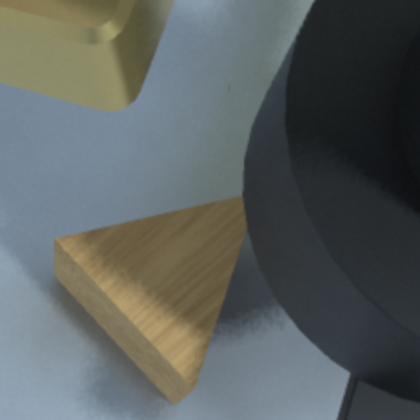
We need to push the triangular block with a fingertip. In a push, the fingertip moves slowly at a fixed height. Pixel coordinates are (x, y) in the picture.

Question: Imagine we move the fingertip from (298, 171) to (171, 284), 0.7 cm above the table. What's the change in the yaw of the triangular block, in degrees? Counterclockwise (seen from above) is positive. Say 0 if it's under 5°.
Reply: 0
